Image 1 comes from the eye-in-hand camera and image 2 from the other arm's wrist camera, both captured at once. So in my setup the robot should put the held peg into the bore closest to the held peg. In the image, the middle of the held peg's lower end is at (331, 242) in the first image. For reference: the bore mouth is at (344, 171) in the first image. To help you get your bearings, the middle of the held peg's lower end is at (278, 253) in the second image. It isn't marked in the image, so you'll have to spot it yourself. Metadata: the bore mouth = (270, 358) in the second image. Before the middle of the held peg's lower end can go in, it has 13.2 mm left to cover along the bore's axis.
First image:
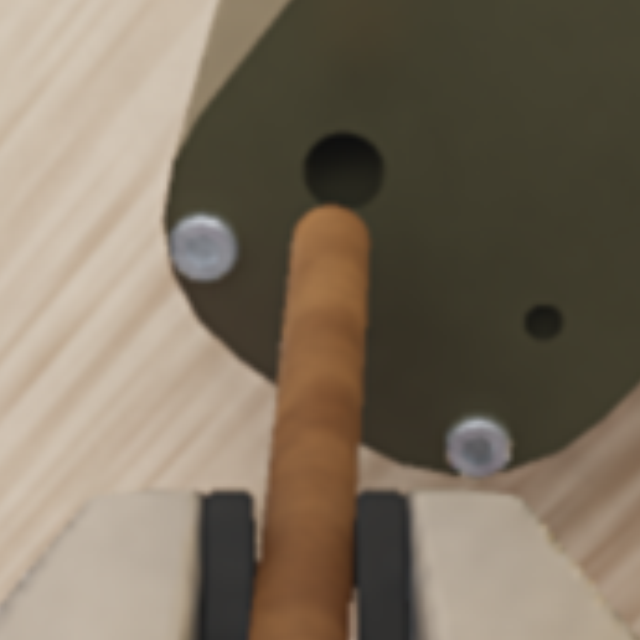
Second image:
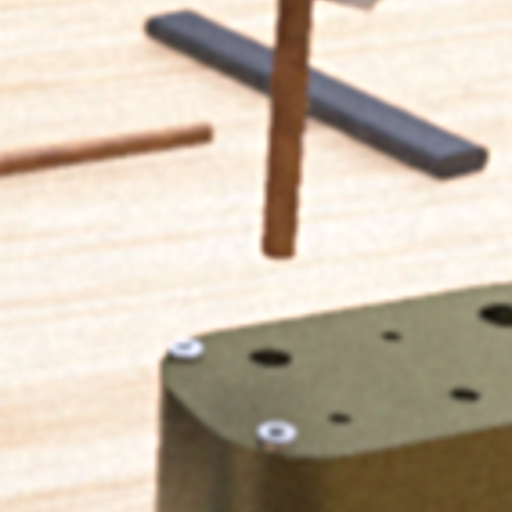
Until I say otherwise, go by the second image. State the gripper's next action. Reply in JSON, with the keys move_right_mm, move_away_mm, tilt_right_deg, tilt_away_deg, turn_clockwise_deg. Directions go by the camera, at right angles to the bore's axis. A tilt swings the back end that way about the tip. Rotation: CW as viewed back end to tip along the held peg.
{"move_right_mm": -0.3, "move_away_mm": -1.0, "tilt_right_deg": -1, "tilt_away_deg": 0, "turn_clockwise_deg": 0}
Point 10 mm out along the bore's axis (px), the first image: (335, 236)
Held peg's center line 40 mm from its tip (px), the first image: (302, 610)
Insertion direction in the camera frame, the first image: [0.06, -0.56, 0.82]
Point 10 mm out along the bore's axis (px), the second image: (274, 281)
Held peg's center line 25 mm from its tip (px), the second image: (291, 58)
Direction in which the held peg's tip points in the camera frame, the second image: [-0.04, 0.97, 0.24]
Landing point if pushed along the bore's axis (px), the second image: (273, 354)
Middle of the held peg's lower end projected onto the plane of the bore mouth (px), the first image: (342, 156)
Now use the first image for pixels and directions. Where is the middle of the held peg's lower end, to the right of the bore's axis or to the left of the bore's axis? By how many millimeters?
Left, 0.2 mm
